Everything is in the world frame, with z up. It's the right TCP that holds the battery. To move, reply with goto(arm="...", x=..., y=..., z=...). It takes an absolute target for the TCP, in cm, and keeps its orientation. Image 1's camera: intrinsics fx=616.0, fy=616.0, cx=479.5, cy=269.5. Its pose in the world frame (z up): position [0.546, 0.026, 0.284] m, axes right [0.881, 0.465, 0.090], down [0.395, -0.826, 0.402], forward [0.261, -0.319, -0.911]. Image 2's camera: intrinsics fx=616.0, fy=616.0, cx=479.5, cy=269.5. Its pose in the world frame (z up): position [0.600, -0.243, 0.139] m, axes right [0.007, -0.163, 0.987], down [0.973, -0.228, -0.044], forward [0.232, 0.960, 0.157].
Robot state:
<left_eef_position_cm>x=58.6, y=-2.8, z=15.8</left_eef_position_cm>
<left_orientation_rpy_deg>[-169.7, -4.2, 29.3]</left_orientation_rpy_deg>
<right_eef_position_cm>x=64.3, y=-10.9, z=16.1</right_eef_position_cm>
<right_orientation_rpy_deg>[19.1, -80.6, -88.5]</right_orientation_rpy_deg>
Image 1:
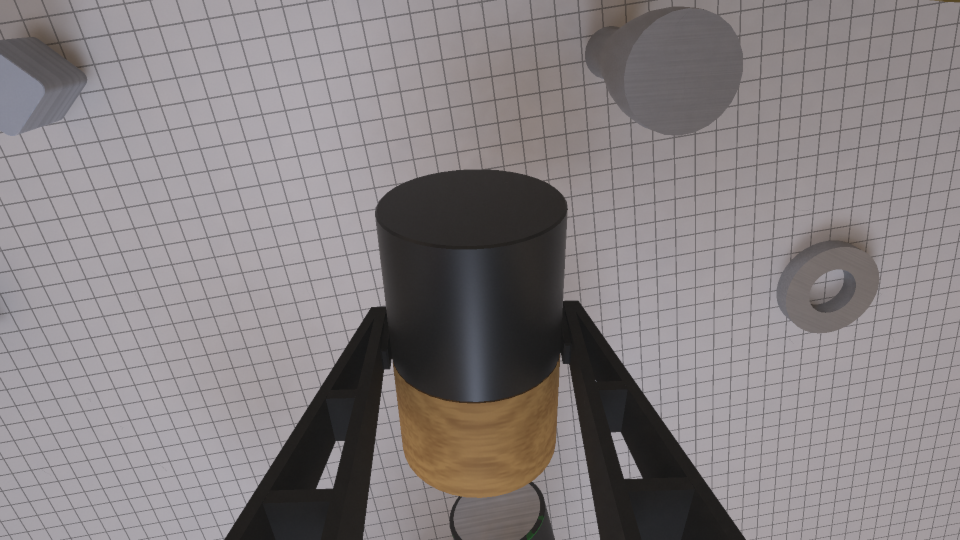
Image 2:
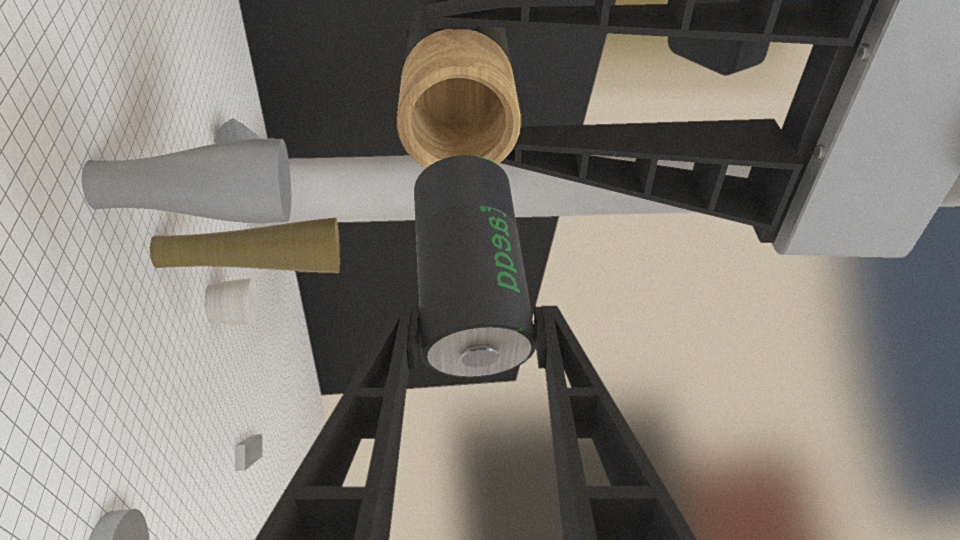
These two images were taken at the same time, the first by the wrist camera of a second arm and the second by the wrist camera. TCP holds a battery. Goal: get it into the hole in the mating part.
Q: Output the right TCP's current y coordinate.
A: -10.9
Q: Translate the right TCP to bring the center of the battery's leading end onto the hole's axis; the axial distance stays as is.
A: goto(arm="right", x=64.0, y=-11.1, z=16.1)
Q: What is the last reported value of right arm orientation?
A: [19.1, -80.6, -88.5]
